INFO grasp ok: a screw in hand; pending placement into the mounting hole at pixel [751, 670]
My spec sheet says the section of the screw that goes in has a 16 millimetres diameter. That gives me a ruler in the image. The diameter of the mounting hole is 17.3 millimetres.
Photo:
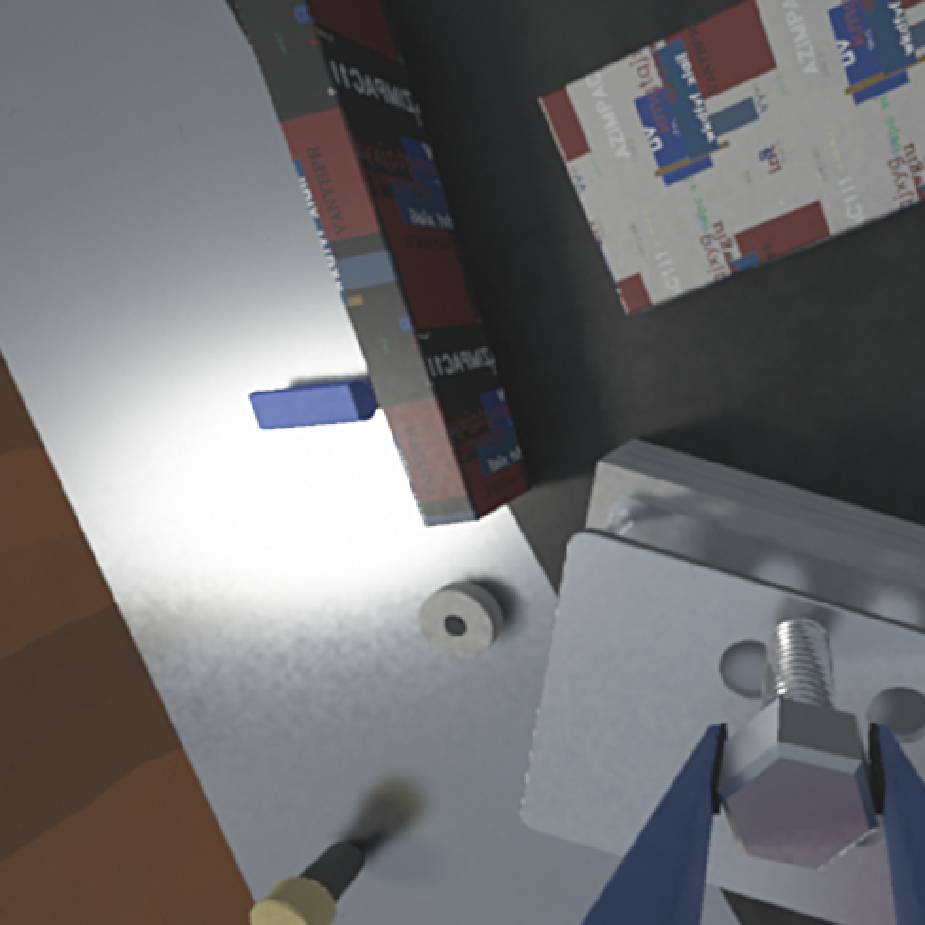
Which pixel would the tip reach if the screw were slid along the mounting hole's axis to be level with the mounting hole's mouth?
[800, 635]
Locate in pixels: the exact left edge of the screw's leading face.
[769, 639]
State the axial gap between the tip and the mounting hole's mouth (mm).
5 mm
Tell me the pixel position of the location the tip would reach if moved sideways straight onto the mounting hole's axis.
[748, 680]
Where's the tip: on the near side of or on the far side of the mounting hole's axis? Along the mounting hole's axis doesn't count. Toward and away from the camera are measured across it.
near side
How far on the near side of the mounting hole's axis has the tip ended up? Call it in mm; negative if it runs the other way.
13
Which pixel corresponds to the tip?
[798, 645]
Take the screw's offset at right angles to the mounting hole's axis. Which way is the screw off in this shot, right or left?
It's off to the right.
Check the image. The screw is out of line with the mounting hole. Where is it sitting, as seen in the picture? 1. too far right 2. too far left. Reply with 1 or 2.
1
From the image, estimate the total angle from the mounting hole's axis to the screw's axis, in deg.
6 degrees
